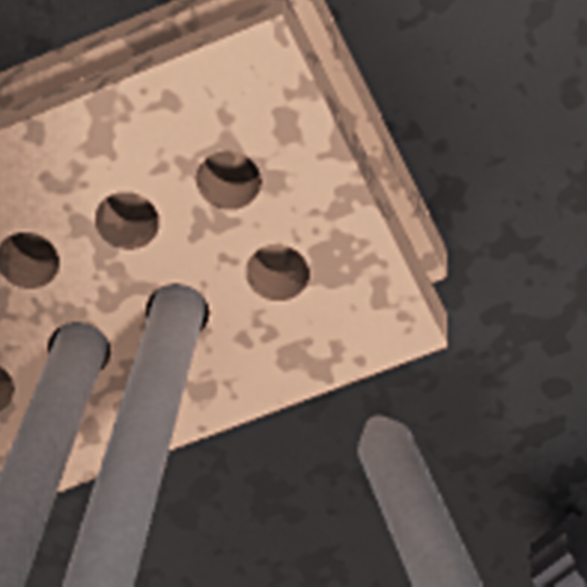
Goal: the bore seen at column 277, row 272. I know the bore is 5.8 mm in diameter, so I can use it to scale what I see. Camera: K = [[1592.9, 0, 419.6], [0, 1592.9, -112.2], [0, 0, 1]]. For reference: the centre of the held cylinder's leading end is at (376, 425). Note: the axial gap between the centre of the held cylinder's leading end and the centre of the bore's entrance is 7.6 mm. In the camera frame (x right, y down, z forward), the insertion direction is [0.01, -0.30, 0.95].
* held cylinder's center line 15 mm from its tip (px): (426, 538)
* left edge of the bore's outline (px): (245, 269)
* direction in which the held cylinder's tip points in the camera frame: [-0.29, -0.28, 0.92]
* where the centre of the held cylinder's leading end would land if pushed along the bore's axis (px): (379, 374)
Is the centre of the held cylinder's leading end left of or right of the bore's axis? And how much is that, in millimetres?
right, 10.3 mm
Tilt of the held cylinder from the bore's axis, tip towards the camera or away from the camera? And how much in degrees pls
away, 3°
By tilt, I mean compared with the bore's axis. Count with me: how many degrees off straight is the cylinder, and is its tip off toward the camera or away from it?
3 degrees, away from the camera.
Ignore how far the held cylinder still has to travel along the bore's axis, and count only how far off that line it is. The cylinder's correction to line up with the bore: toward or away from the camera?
Toward
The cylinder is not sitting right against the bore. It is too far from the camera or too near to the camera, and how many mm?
Too far from the camera, by 9.2 mm.
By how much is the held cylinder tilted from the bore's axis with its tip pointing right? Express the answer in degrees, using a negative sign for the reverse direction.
-17
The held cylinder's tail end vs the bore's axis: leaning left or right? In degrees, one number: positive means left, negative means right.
-17
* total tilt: 18°
